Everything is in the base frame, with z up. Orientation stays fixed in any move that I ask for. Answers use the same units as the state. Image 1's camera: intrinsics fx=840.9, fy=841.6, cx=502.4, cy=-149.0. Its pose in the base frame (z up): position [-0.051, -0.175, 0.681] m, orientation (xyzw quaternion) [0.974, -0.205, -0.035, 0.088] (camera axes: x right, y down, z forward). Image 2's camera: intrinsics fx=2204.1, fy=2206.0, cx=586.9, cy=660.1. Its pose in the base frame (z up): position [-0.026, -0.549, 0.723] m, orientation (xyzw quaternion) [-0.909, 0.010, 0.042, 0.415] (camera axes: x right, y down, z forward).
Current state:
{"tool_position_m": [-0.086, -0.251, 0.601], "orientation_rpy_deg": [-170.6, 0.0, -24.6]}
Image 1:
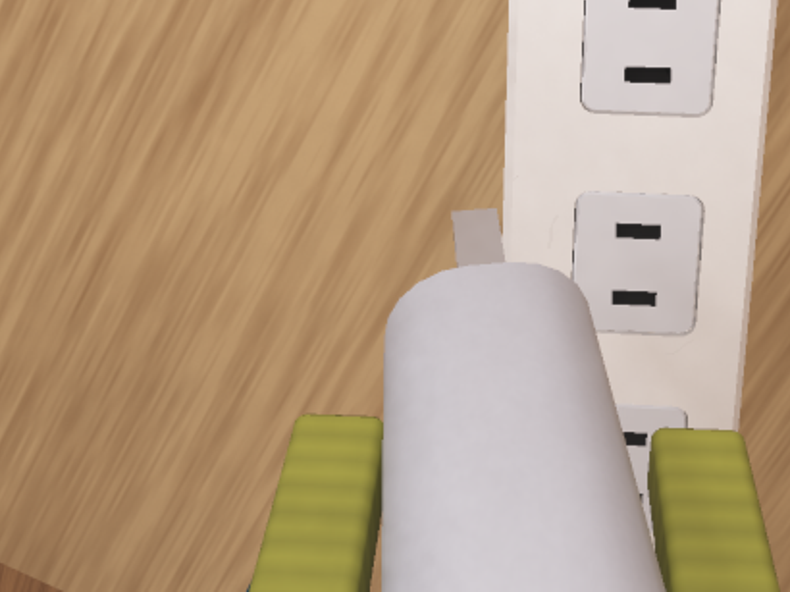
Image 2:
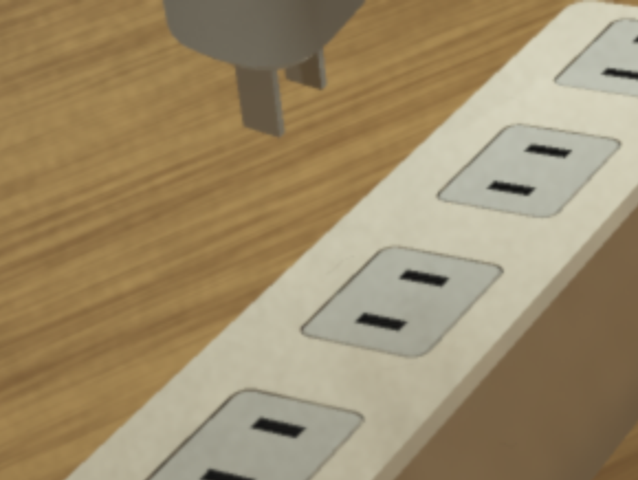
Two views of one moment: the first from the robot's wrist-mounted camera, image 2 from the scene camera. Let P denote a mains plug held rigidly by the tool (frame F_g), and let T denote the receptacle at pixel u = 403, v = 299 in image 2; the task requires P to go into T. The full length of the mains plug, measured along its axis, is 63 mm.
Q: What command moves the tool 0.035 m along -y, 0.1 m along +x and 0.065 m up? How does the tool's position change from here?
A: [0.100, -0.035, 0.065]
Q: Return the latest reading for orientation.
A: [-170.6, 0.0, -24.6]
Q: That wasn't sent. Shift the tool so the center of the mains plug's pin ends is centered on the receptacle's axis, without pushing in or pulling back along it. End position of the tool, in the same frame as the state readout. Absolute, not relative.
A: [-0.069, -0.277, 0.601]
